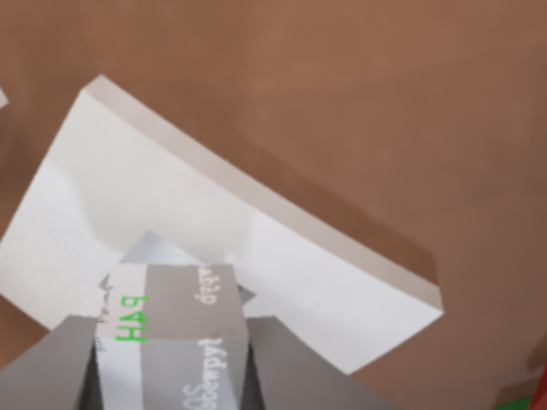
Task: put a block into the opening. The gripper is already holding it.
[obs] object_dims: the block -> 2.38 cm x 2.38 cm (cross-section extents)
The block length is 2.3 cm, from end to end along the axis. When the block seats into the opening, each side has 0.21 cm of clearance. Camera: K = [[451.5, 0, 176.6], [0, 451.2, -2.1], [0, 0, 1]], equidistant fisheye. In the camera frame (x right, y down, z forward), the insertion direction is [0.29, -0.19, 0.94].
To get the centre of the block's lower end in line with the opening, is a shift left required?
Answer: Yes
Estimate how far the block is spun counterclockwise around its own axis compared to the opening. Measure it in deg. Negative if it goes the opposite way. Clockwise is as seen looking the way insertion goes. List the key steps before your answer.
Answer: Across its leading end, its midline runs from [114, 307] to [229, 307]
Matched to the opening, that would run from [122, 284] to [219, 329]
So it's rolled about 32° counterclockwise
=> 32
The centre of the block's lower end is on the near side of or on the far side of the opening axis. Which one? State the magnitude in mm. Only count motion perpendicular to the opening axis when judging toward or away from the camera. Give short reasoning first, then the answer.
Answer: Leading end at [172, 309], opening at [171, 292]
Gap along the axis ≈ 8.0 mm
Pushed straight in, it lands at [183, 283]
Its miss has a component of 12.6 px to the near side
Scale that way ≈ 2.69 px/mm
Offset = 12.6 / 2.69 = 4.7 mm
=> 4.7 mm to the near side
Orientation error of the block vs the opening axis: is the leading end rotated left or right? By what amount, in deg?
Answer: 14° left
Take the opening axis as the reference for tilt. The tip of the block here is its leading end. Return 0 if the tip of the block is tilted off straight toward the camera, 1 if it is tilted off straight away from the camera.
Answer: 1
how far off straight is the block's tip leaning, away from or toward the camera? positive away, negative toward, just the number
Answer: +16°
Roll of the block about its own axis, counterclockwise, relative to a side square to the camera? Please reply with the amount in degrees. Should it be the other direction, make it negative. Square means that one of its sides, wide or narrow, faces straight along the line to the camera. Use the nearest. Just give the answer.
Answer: 0
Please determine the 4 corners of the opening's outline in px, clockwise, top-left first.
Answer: [148, 228], [257, 294], [190, 342], [97, 285]
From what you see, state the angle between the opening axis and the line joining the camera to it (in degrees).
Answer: 51
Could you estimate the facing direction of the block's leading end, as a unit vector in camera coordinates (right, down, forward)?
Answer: [-0.01, 0.01, 1.00]
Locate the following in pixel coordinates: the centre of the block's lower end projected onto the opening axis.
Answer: [160, 317]
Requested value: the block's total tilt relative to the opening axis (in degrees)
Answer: 21
